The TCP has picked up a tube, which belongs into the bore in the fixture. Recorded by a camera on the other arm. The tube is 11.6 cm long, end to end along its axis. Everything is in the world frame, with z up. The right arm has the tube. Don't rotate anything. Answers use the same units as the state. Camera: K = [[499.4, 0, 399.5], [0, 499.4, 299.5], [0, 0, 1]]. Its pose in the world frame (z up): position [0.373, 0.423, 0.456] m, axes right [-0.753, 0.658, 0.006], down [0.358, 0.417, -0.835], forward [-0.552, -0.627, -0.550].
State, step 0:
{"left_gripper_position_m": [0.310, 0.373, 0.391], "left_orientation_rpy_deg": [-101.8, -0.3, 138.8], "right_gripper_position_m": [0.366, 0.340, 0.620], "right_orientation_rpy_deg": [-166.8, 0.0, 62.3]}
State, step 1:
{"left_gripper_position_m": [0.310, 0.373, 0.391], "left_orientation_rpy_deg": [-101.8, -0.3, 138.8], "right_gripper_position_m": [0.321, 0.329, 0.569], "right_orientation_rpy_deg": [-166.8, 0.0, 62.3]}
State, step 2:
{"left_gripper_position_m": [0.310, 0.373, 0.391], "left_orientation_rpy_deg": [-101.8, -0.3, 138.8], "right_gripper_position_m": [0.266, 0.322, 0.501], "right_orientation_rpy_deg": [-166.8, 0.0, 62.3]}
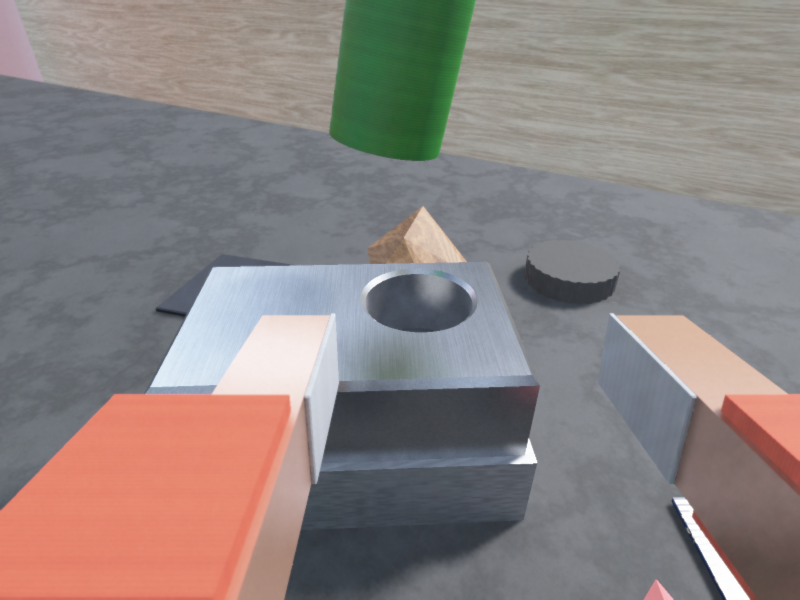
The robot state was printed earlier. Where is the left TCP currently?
[0.310, 0.373, 0.391]

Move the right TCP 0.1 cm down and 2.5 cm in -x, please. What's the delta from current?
[-0.025, 0.000, -0.001]

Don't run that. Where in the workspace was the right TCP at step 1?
[0.321, 0.329, 0.569]

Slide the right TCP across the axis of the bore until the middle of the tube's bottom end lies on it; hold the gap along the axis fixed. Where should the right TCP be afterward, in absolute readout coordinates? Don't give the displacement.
[0.270, 0.341, 0.501]
